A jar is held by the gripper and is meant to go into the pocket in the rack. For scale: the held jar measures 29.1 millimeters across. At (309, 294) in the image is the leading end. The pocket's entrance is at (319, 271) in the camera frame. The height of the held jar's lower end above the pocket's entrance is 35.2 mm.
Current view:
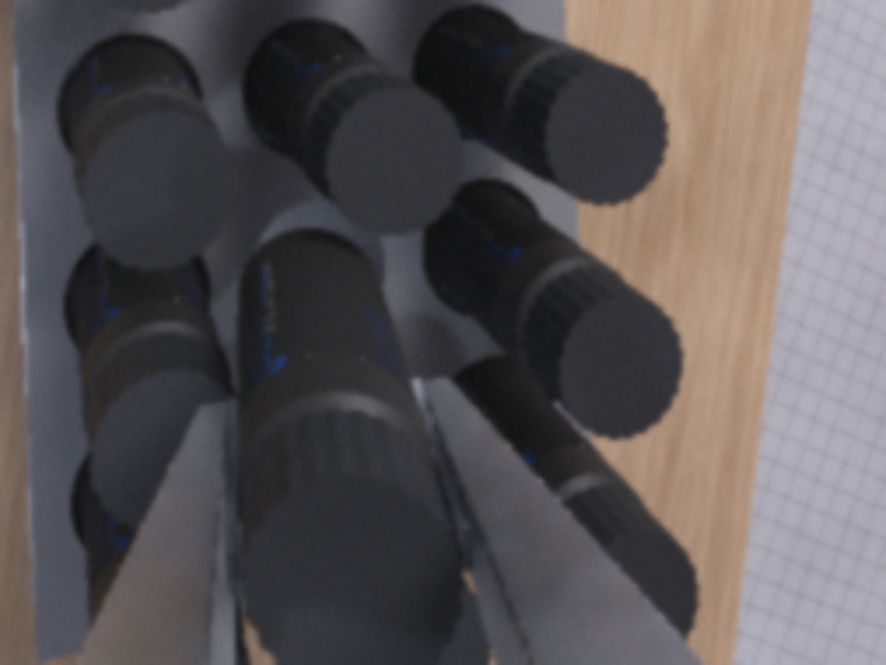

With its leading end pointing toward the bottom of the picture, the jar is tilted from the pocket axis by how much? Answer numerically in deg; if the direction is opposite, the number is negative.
-3
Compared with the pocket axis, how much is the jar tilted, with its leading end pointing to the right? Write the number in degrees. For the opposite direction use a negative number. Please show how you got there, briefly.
Leading end at (309, 294)
50 mm back along its center line: (338, 492)
If it were straight, that would be at (417, 471)
The difference has a component of 76.4 px to the left
At about 6.71 px/mm, that's 76.4 / 6.71 = 11.4 mm
Its tail end leans asin(11.4 / 50) = 13° that way, so its leading end points to the right
Answer: 13
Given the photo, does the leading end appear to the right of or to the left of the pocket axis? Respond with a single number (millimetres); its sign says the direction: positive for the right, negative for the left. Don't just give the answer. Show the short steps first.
Leading end at (309, 294), pocket at (319, 271)
Gap along the axis ≈ 35.2 mm
Pushed straight in, it lands at (264, 221)
Its miss has a component of 54.1 px to the left
Scale that way ≈ 3.95 px/mm
Offset = 54.1 / 3.95 = 13.7 mm
Answer: -13.7
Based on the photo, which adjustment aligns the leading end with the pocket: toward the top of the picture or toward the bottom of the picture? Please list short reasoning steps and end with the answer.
Leading end at (309, 294), pocket at (319, 271)
Gap along the axis ≈ 35.2 mm
Pushed straight in, it lands at (264, 221)
Its miss has a component of 55.2 px toward the top of the picture
Scale that way ≈ 4.19 px/mm
Offset = 55.2 / 4.19 = 13.2 mm
Answer: Down
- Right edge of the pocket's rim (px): (385, 265)
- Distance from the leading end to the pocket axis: 19.0 mm
